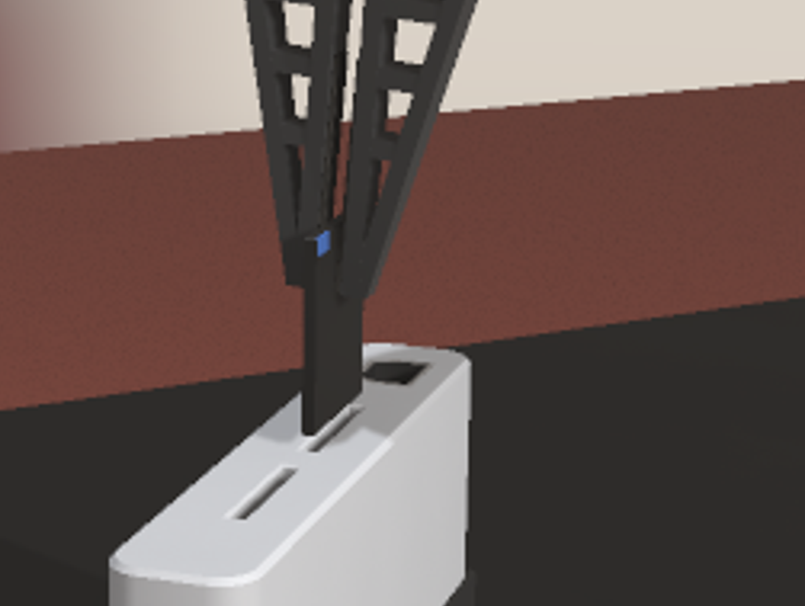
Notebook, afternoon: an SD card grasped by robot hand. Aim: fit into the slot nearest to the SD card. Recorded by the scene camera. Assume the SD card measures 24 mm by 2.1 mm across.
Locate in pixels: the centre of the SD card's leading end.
(332, 414)
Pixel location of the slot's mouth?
(332, 427)
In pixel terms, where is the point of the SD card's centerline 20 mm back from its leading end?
(334, 294)
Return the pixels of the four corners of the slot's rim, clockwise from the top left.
(300, 449), (349, 404), (363, 406), (315, 451)
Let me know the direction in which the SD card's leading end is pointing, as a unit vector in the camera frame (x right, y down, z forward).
[-0.02, 0.97, 0.24]
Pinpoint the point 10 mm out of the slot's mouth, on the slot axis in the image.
(333, 367)
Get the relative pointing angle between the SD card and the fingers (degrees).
4.6
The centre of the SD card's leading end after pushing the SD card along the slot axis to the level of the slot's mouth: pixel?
(332, 427)
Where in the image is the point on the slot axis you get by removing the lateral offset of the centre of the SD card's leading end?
(333, 413)
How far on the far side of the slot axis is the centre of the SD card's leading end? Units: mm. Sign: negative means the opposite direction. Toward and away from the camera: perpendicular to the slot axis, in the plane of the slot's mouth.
-0.2
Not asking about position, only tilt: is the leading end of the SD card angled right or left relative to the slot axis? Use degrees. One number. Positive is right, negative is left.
0.0
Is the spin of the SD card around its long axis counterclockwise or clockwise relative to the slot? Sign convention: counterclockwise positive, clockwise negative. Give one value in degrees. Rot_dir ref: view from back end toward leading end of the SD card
0.0
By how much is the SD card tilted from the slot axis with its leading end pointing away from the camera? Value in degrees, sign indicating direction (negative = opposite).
-0.1
